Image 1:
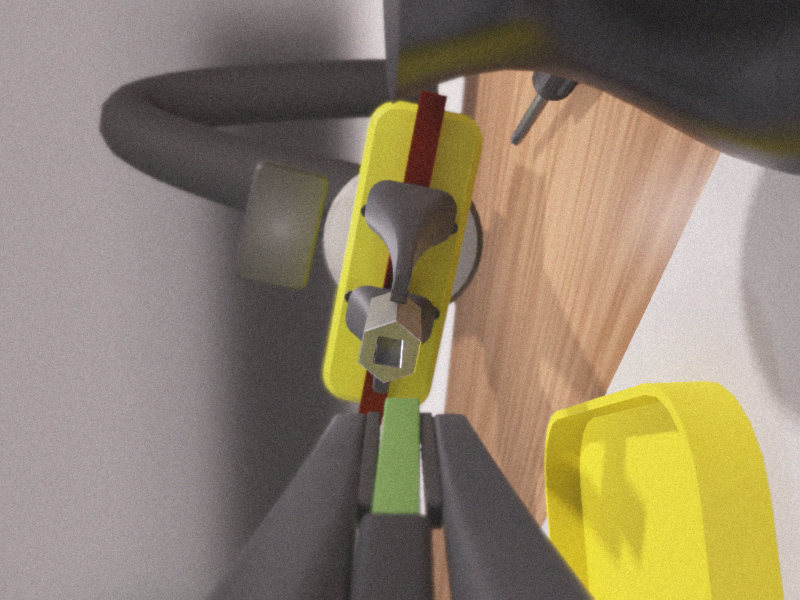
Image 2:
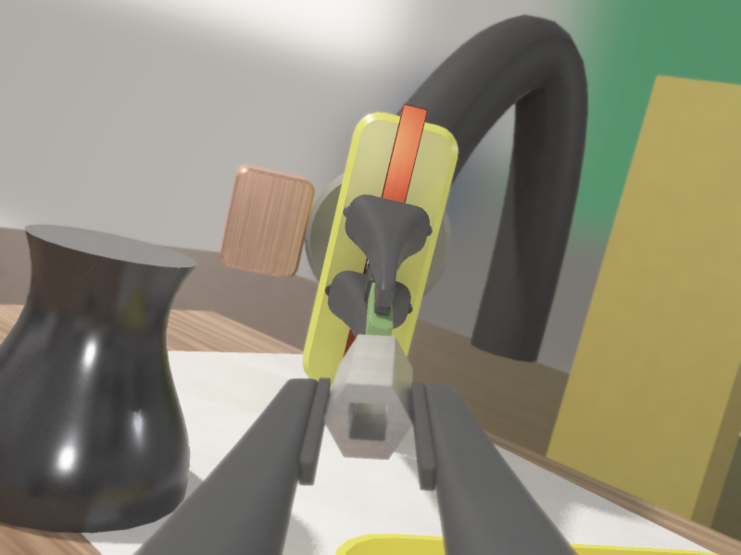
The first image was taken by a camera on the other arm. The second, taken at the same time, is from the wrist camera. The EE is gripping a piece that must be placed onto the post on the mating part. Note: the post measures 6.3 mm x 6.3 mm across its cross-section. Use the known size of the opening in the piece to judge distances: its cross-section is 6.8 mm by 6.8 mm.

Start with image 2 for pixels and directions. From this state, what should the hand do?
Tilt the piece's rear end 2 degrees right, pivoting on its leading end. Twist it 11 degrees clockwise, as seen from its rear end. Move the piece 0.6 mm right and 3.9 mm down in the image. Then slide it straight on.
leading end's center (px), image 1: (389, 352)
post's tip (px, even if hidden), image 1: (402, 412)
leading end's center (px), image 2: (375, 365)
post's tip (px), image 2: (379, 335)
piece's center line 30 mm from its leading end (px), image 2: (368, 416)
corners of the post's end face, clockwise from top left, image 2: (371, 323), (391, 328), (386, 346), (367, 342)
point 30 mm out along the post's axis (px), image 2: (378, 370)
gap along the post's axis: 38.9 mm
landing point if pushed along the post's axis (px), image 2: (376, 320)
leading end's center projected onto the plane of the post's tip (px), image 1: (382, 404)
